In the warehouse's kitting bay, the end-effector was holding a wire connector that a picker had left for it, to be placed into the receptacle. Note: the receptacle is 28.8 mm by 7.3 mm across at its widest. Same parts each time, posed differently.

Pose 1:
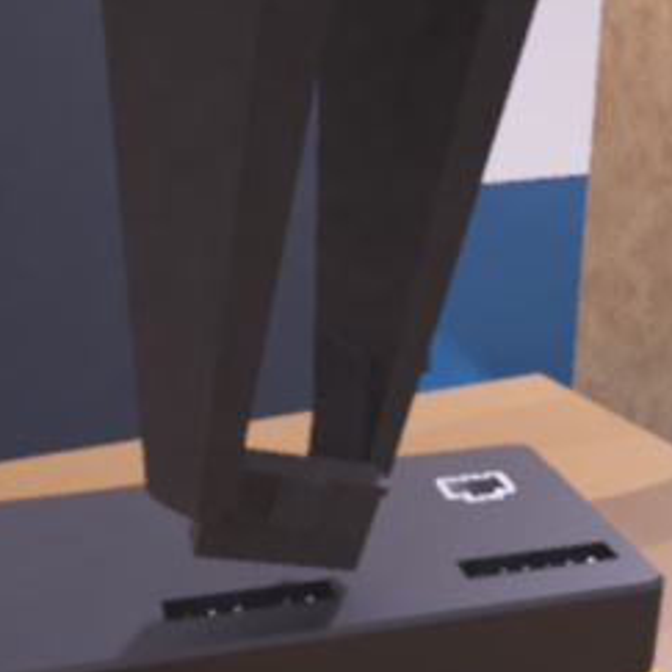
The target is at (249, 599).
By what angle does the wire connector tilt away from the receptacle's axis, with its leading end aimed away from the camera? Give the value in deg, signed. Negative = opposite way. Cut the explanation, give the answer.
7

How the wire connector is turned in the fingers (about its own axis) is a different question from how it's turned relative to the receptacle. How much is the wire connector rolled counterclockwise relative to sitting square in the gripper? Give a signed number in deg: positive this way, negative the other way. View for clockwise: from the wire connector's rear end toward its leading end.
-29

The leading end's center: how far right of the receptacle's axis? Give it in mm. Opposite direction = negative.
4.6

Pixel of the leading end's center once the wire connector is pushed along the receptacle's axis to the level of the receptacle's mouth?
(275, 587)

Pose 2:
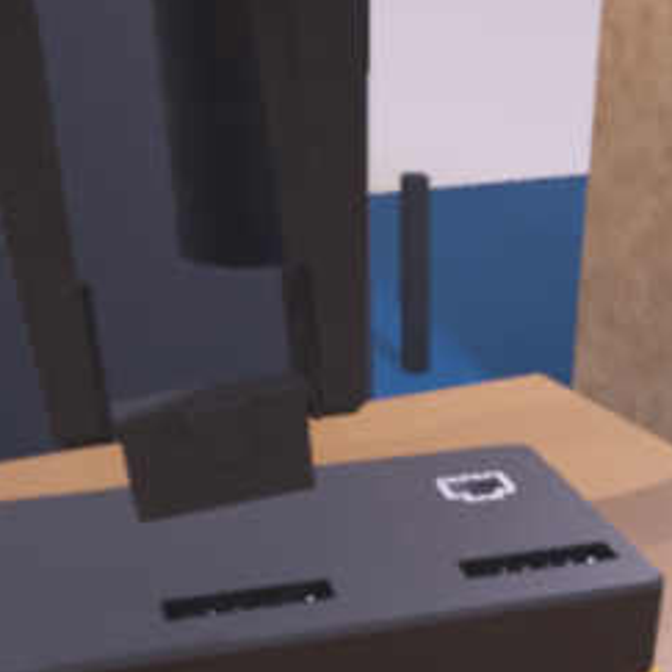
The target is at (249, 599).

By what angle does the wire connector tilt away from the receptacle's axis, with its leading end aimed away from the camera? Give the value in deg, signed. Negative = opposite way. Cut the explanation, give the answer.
5

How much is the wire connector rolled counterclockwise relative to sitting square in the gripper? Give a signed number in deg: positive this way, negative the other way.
0

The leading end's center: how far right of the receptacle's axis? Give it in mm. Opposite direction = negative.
-2.4

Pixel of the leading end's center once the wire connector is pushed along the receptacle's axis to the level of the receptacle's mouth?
(234, 601)

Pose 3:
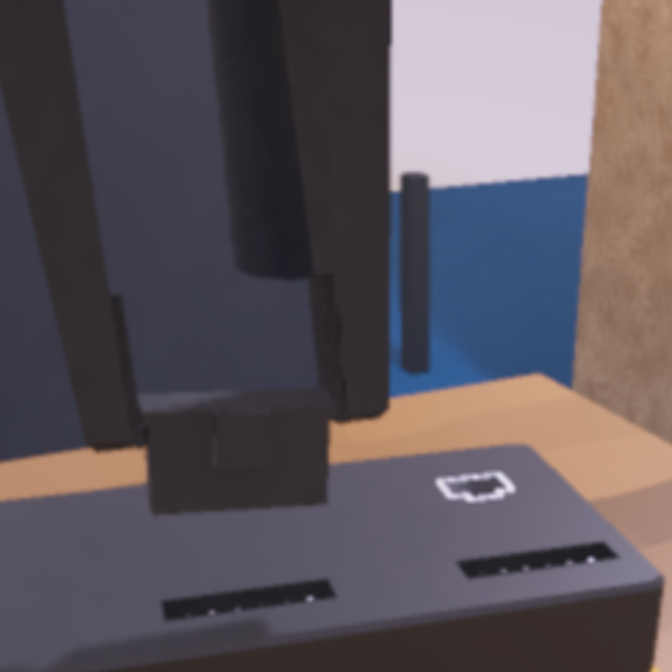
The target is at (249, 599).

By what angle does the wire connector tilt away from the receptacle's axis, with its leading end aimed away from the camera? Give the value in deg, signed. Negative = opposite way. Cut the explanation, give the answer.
3

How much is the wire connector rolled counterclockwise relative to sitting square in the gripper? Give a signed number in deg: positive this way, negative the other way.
0

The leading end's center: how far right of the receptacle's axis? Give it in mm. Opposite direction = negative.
-0.4

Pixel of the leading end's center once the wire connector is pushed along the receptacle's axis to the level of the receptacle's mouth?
(246, 591)

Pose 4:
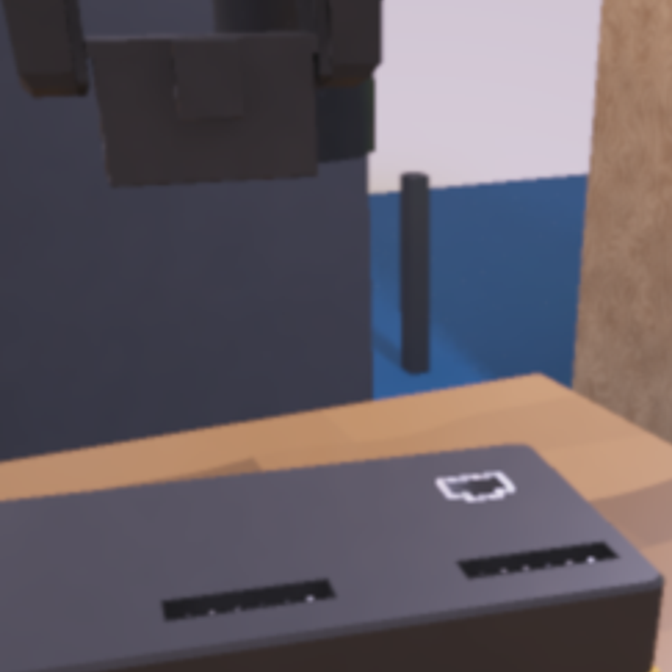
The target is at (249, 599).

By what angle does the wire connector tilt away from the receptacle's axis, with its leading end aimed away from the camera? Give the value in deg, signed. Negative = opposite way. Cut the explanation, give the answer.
0

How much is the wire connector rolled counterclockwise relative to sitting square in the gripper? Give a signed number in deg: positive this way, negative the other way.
0

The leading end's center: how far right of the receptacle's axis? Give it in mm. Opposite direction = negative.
0.0

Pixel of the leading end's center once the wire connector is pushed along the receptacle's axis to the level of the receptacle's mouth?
(249, 599)

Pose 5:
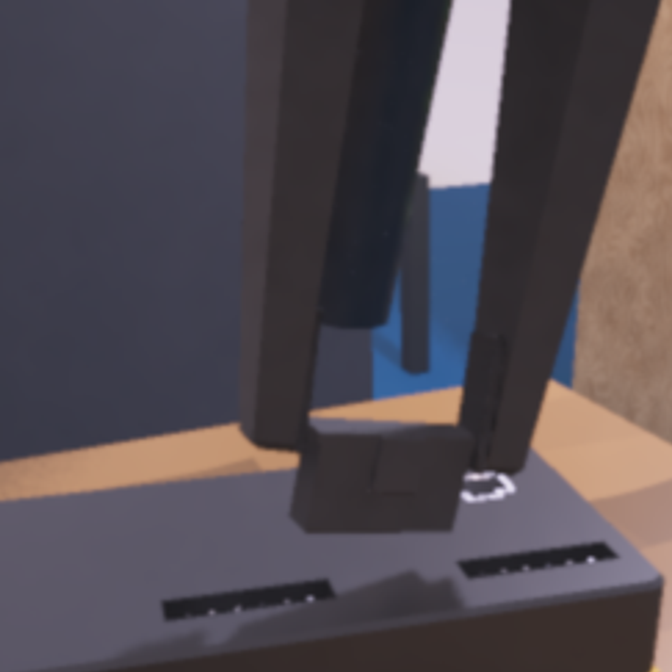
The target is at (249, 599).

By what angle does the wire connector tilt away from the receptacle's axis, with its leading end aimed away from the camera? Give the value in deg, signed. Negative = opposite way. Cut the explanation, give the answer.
-3

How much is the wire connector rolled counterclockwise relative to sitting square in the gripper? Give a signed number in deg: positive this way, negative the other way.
12

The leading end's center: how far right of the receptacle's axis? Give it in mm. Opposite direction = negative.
21.4

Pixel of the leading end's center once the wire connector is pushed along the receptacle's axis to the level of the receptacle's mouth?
(373, 576)

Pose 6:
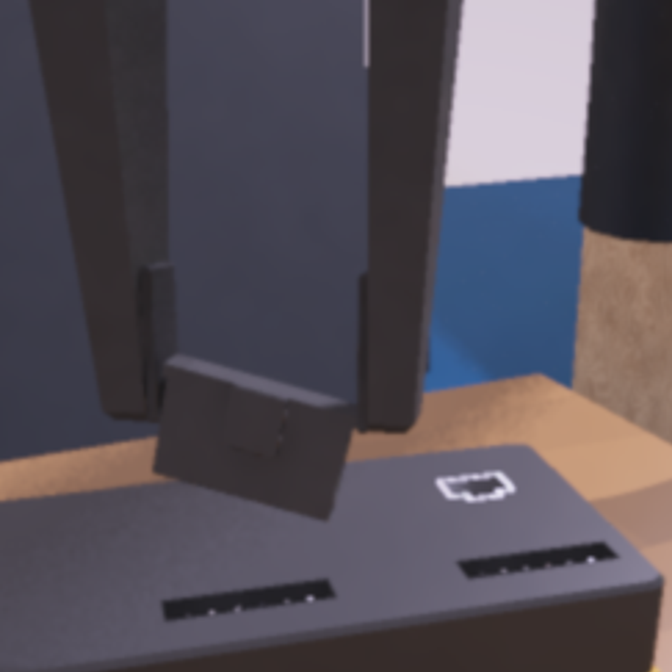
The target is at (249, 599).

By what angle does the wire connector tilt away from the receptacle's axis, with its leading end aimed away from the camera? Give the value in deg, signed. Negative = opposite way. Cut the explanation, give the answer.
-3

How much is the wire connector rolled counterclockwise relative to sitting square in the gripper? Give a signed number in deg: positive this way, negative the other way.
1

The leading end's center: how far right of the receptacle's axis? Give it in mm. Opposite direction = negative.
0.7

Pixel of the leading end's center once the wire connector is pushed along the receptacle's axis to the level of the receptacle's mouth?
(254, 606)
